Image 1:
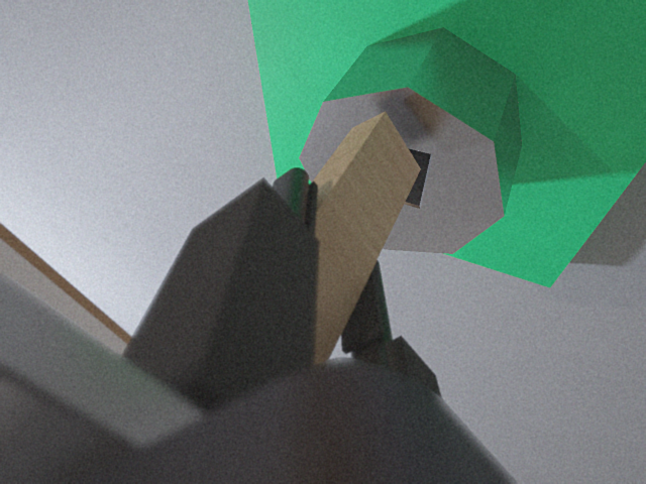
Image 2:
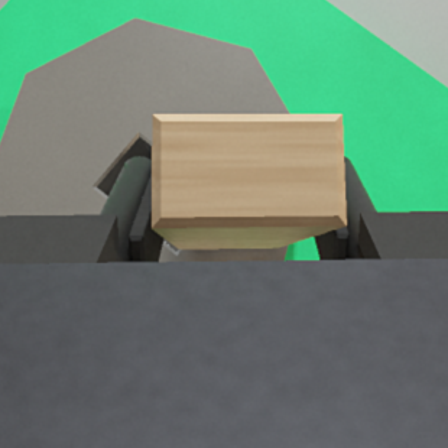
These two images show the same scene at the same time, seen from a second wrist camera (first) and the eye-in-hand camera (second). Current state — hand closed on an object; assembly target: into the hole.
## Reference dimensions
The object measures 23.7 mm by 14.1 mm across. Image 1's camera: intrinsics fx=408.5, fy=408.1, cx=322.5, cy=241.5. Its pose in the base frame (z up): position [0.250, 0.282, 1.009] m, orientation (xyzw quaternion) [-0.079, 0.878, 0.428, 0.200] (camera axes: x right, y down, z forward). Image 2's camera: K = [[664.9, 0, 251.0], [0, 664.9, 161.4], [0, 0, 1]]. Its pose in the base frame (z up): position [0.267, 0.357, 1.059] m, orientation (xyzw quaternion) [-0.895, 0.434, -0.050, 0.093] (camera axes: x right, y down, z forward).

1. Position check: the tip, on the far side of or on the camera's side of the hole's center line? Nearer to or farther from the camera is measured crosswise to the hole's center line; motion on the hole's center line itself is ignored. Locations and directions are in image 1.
camera's side

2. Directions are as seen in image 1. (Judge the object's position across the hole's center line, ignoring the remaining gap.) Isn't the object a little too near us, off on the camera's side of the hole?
Yes

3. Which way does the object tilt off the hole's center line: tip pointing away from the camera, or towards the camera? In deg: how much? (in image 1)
away, 4 deg

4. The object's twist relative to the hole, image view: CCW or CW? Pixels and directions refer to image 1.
CCW

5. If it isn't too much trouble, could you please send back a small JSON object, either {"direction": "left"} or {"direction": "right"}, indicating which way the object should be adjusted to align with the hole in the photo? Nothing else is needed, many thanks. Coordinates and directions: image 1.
{"direction": "right"}

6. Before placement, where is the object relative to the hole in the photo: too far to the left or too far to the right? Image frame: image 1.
It's too far to the left.
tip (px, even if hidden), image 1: (387, 146)
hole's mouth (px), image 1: (402, 177)
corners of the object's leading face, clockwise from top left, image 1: (358, 127), (385, 114), (417, 165), (389, 175)
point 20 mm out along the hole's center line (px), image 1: (385, 211)
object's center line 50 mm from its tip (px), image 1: (328, 243)
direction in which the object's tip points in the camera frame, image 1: [0.42, -0.67, 0.61]
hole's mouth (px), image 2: (157, 192)
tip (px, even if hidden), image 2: (228, 219)
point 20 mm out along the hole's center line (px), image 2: (146, 178)
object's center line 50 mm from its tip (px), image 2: (237, 197)
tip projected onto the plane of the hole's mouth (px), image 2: (229, 224)
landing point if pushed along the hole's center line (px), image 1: (395, 132)
